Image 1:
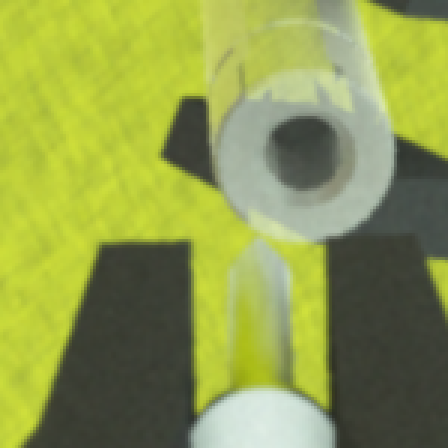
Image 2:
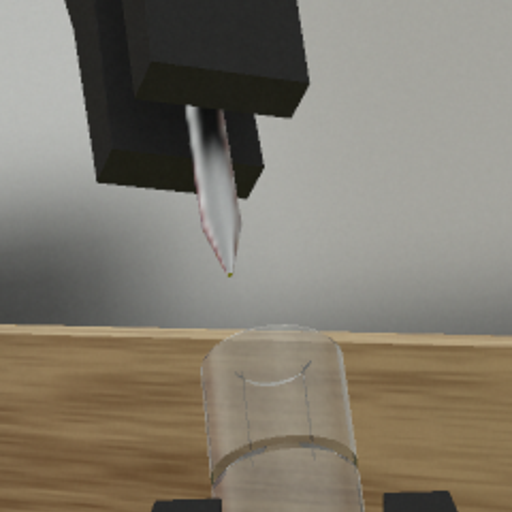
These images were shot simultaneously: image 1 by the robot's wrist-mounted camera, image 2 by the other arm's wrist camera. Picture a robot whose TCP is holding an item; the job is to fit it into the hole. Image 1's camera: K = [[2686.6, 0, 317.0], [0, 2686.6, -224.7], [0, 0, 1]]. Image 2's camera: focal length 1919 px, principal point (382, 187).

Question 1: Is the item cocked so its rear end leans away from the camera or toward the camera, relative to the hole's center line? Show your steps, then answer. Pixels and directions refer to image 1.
If it were straight, the item would be seen about 21° from end-on
It's seen about 23° from end-on
Its rear end leans 23 - 21 = 2° away from the camera, so its tip points toward the camera
Answer: Away
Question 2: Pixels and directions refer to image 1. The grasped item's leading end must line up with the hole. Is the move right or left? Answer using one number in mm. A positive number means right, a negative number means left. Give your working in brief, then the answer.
Tip at (258, 241), hole at (304, 157)
Gap along the axis ≈ 11.8 mm
Pushed straight in, it lands at (251, 181)
Its miss has a component of 55.4 px left
Scale that way ≈ 14.14 px/mm
Offset = 55.4 / 14.14 = 3.9 mm
Answer: +3.9
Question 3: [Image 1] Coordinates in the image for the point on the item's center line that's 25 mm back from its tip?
(262, 413)
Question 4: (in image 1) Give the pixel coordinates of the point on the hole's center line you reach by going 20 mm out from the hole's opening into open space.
(322, 261)
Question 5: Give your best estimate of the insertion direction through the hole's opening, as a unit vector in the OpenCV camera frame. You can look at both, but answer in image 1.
[-0.06, -0.19, 0.98]
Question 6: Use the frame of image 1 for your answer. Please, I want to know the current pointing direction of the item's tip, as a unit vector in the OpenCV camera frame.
[-0.03, -0.23, 0.97]
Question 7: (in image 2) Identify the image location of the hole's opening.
(271, 361)
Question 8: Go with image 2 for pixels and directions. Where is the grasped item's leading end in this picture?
(229, 275)
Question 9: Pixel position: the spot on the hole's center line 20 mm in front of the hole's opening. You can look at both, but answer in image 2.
(251, 186)
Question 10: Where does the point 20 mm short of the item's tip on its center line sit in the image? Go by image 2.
(204, 116)
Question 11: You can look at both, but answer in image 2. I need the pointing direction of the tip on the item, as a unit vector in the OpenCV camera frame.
[0.18, 0.78, -0.60]
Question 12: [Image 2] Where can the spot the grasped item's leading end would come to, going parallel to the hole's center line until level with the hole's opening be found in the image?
(241, 380)
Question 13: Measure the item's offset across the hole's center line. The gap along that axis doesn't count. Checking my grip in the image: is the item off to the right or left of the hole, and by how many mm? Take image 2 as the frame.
Left, 3.0 mm
